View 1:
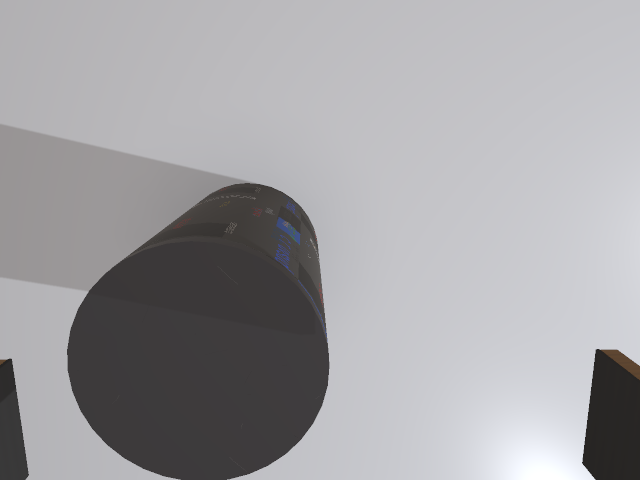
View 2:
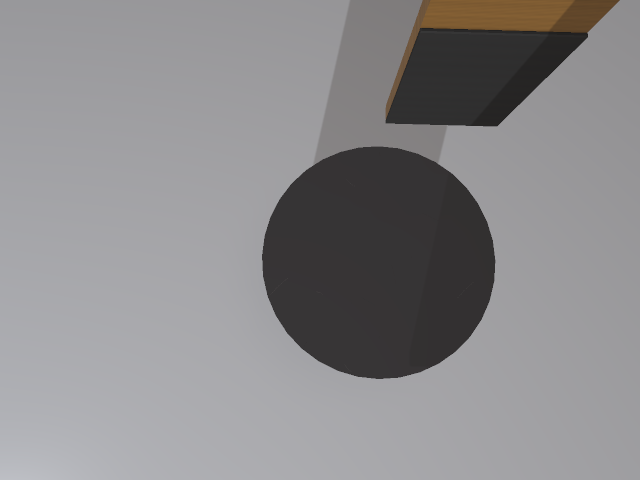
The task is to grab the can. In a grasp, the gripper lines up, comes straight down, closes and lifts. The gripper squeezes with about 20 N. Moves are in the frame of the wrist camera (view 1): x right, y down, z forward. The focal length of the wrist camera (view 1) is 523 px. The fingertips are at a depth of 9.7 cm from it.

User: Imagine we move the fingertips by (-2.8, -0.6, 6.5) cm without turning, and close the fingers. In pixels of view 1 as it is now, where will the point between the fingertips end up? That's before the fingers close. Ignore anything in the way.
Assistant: (222, 324)

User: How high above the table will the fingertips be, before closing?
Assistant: 9.2 cm

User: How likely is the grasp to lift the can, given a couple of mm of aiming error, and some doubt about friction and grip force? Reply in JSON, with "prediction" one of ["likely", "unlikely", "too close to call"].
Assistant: {"prediction": "likely"}
